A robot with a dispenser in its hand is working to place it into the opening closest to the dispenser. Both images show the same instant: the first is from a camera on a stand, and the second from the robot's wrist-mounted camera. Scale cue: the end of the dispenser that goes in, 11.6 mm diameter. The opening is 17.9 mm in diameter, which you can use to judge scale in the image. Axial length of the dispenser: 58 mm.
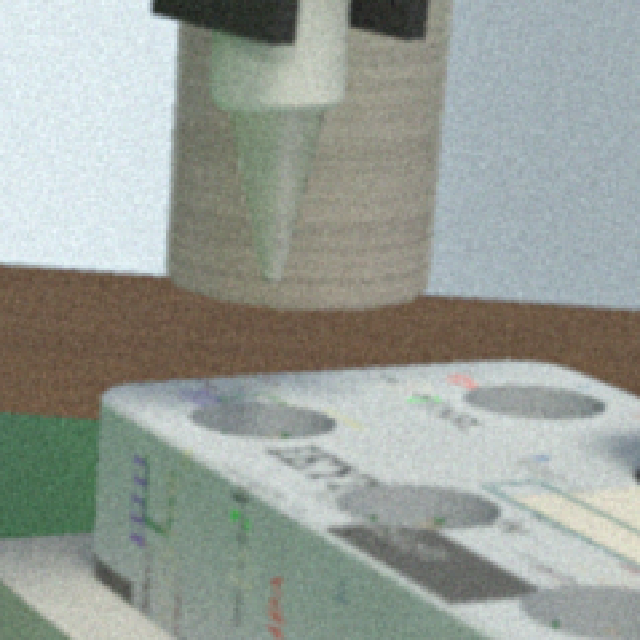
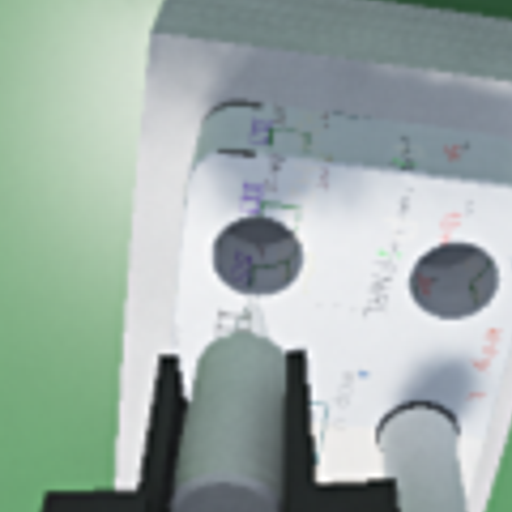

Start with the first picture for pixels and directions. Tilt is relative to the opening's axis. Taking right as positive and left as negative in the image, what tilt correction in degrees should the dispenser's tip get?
-2°
